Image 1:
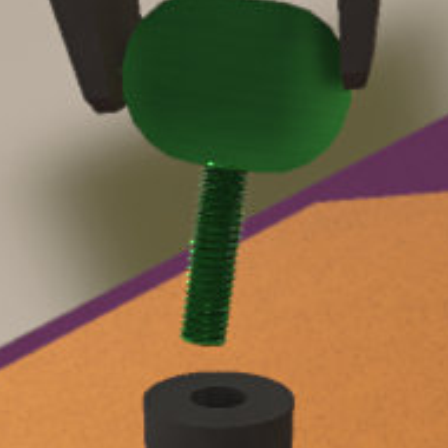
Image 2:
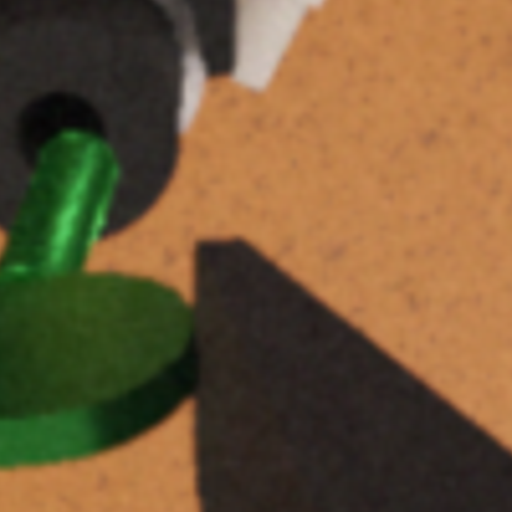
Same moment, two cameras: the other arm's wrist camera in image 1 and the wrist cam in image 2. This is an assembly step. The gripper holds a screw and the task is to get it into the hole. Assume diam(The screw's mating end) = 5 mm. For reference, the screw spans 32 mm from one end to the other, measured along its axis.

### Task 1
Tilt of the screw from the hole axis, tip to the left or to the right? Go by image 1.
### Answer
left

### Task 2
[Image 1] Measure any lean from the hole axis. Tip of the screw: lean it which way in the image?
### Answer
Right

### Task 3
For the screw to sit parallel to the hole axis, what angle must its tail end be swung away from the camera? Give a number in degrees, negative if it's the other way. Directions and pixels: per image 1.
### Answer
-3
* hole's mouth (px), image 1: (218, 397)
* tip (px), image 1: (202, 340)
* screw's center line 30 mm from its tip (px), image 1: (245, 21)
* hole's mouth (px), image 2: (59, 135)
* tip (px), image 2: (79, 167)
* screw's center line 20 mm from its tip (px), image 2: (15, 326)
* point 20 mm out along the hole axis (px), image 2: (38, 257)
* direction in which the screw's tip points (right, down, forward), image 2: [0.22, -0.42, 0.88]
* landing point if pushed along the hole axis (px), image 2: (84, 133)
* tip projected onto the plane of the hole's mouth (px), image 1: (203, 396)

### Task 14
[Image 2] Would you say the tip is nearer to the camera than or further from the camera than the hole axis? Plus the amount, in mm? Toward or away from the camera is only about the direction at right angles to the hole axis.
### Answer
0 mm

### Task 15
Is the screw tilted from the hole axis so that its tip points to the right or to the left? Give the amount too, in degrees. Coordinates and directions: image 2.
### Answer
right, 6°
